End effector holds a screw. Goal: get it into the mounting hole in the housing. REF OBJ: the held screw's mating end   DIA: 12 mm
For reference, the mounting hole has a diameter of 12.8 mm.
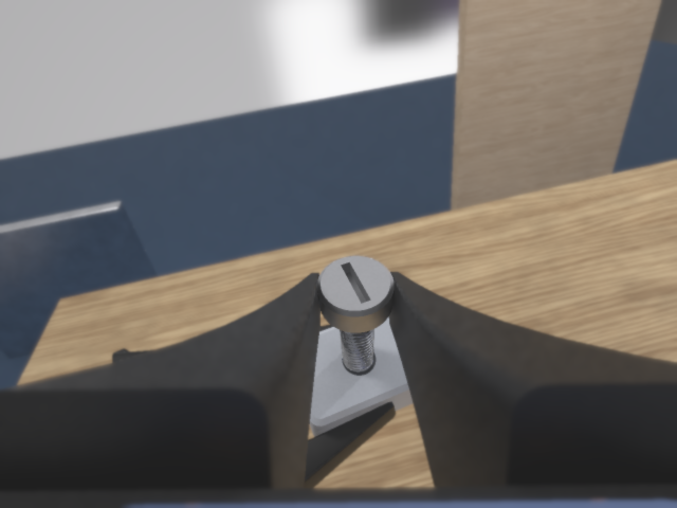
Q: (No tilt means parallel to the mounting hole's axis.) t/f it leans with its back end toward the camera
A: false
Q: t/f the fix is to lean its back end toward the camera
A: true
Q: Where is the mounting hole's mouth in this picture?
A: (358, 358)
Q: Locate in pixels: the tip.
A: (358, 357)
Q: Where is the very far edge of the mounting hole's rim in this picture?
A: (360, 343)
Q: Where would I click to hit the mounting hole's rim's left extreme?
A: (341, 357)
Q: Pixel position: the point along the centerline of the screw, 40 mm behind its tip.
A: (355, 293)
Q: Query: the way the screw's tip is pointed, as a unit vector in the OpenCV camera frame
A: [0.05, 0.67, 0.74]
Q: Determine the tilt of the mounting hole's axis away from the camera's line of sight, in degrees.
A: 21°
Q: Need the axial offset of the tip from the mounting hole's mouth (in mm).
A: 0.8 mm
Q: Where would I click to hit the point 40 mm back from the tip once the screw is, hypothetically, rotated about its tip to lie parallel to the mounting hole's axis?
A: (361, 306)
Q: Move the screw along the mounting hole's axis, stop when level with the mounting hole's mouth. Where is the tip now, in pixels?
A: (358, 358)
